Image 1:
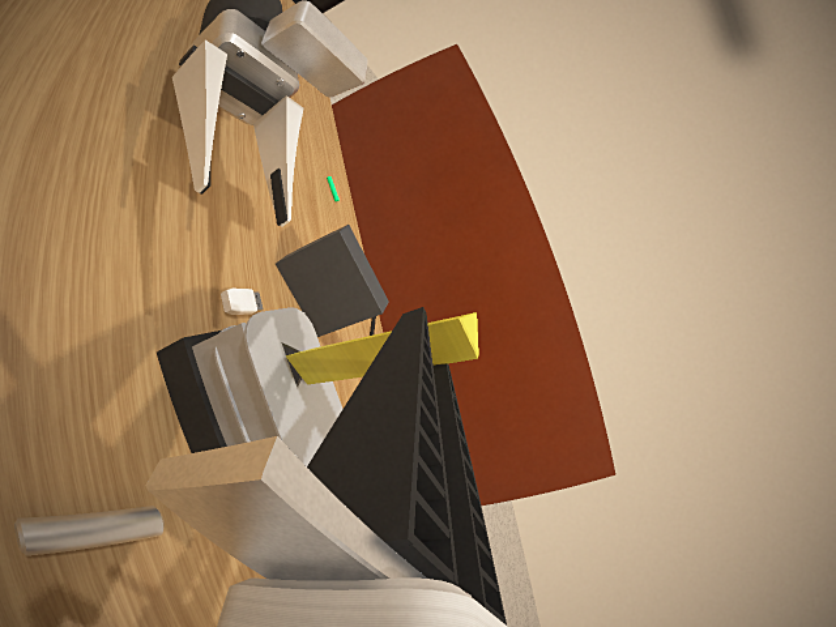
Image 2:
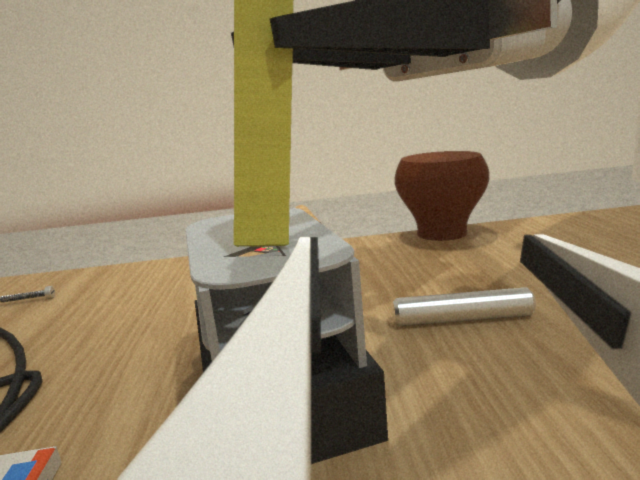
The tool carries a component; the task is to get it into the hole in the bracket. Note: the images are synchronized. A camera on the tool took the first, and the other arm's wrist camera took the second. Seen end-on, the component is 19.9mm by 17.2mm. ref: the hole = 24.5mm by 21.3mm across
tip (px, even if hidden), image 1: (300, 363)
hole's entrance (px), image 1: (297, 362)
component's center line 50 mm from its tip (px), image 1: (380, 348)
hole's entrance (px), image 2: (260, 250)
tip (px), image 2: (259, 244)
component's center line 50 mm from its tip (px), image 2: (260, 105)
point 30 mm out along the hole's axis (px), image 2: (249, 169)
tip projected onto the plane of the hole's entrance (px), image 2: (260, 249)
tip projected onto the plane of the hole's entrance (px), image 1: (297, 364)
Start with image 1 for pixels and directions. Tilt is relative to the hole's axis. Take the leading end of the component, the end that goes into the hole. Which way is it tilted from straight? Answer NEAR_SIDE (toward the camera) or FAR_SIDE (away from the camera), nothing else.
FAR_SIDE
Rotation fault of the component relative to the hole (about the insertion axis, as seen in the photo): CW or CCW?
CCW
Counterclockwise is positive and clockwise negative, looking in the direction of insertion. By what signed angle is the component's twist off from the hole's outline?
+28.5°
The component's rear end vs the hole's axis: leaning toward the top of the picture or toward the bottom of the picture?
down
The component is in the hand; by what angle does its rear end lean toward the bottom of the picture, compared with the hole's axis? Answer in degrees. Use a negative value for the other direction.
5.3
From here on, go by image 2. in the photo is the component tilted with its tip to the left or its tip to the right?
left
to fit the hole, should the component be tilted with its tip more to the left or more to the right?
right
